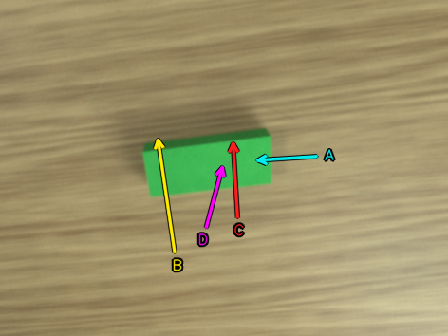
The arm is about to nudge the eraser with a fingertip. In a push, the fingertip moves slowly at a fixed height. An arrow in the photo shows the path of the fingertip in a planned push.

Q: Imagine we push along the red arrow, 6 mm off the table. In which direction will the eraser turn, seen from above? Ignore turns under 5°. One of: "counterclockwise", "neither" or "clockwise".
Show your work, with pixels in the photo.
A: The push goes from [237, 217] to [233, 143].
In the photo, it goes mostly up.
The center of mass is at [207, 163].
The push's line passes right of the center of mass.
Pushing up, right of the center of mass, turns it counterclockwise.
Answer: counterclockwise
